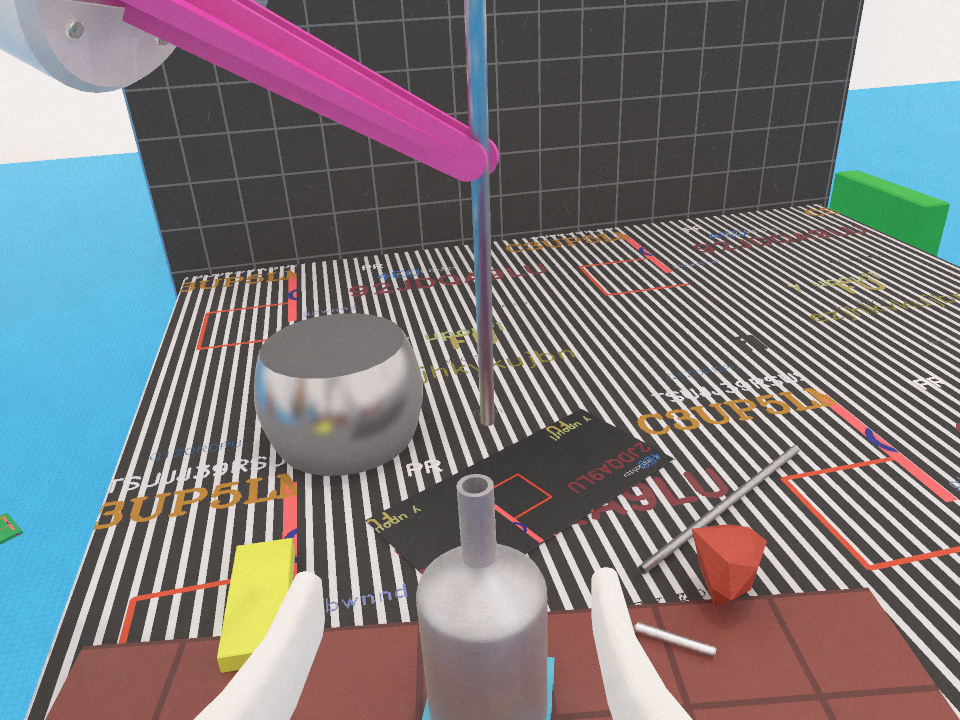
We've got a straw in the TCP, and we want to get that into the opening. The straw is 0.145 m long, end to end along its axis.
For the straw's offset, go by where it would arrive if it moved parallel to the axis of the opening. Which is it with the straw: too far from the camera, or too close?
Too far from the camera, 19.1 mm.
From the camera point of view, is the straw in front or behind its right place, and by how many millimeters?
Behind, 19.1 mm
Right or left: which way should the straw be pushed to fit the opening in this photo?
It should be pushed to the left.
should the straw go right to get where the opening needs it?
no
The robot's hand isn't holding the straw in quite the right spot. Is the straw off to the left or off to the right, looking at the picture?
It's off to the right.
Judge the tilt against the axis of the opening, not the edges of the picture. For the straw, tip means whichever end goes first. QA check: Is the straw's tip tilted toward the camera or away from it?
The tip is tilted 15° away from the camera.
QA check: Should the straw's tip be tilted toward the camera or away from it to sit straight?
The tip should be tilted 15° toward the camera.
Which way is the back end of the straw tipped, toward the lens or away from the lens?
Toward the lens
